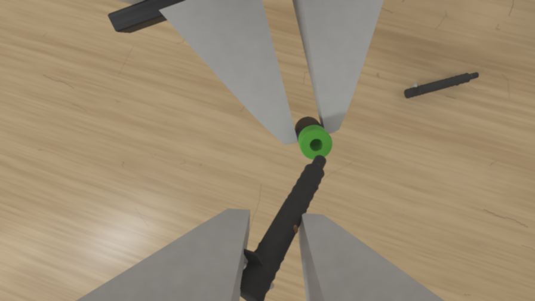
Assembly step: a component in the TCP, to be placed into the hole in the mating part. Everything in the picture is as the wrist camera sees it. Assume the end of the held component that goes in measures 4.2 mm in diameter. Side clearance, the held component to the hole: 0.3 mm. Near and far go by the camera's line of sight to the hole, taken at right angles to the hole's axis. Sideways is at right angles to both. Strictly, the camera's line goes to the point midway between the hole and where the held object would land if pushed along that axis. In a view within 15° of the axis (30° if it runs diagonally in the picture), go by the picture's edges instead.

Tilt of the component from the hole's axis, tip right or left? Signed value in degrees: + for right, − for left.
34
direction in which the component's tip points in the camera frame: [0.48, -0.59, 0.66]

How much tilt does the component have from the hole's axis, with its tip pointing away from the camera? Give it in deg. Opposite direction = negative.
-5

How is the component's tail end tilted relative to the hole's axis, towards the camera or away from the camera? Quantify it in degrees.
5° away
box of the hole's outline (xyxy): [309, 138, 322, 151]
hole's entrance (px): (316, 145)
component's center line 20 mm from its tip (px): (297, 202)
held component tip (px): (320, 159)
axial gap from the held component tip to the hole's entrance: 7.9 mm
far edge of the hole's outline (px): (319, 150)
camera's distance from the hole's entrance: 8.9 cm
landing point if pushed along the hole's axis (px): (316, 152)

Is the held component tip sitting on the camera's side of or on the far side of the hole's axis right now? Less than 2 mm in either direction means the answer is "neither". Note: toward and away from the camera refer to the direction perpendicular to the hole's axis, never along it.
far side
